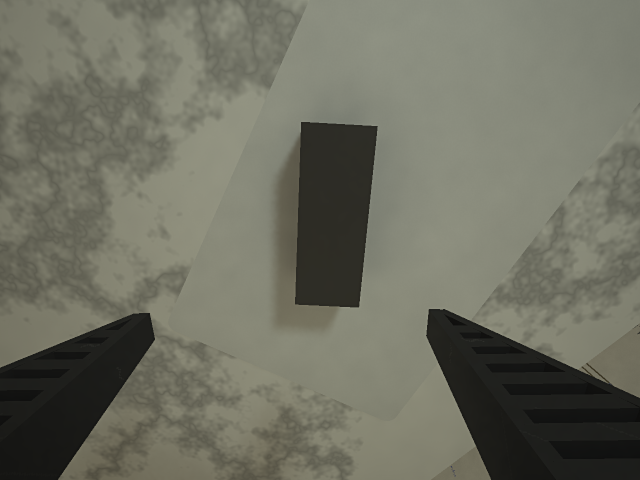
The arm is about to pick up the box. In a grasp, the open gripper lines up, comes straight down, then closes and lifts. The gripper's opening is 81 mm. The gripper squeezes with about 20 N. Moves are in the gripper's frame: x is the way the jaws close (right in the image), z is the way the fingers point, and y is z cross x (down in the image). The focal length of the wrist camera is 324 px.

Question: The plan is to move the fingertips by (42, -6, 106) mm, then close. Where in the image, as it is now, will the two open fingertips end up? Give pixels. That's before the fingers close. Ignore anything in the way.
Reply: (307, 217) and (442, 215)

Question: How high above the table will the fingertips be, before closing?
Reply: 23 mm

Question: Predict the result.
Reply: A finger hits the box on the way in.
